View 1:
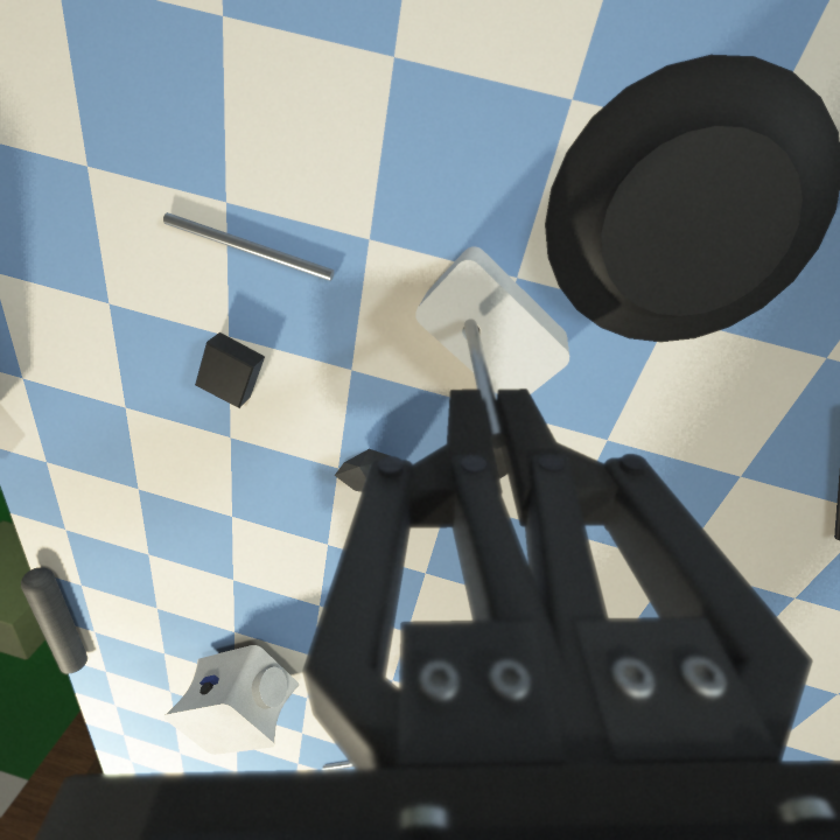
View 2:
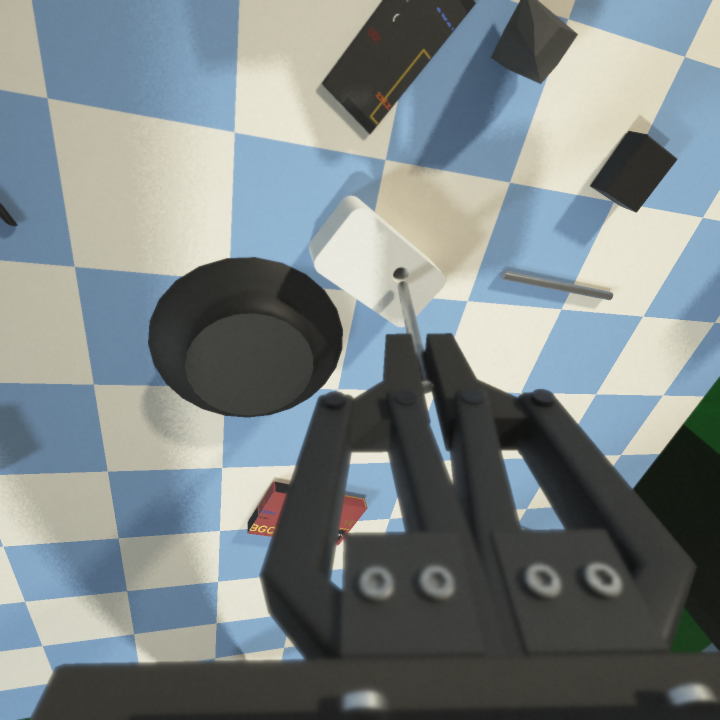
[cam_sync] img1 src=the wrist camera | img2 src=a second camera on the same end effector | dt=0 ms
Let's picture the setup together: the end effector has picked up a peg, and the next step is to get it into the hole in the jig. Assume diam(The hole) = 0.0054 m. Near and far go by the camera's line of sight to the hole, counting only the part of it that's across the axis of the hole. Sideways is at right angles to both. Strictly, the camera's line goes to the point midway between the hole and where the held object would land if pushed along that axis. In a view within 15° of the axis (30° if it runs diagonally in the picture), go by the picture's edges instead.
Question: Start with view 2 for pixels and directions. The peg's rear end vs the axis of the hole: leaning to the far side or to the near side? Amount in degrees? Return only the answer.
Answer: near side, 8°
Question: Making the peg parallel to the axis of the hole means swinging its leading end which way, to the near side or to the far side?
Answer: near side
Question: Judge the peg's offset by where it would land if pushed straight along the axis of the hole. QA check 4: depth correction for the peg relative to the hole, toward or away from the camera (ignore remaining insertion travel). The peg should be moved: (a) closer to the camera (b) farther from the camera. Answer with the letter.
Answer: a
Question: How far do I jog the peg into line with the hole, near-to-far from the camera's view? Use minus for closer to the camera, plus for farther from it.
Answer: -3 mm
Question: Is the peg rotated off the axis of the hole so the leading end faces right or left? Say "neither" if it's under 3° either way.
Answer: right
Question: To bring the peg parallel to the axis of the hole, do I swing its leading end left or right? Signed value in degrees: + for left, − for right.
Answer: 9
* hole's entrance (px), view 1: [471, 332]
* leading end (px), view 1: [470, 324]
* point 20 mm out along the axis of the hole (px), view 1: [464, 358]
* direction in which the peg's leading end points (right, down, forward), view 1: [-0.02, -0.55, 0.83]
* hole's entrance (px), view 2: [400, 274]
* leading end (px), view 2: [402, 286]
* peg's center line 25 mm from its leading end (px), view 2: [410, 318]
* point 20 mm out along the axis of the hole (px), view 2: [417, 299]
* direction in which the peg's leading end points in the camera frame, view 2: [-0.02, -0.55, 0.83]
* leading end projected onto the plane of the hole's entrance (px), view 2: [400, 283]
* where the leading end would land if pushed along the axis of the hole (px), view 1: [471, 321]
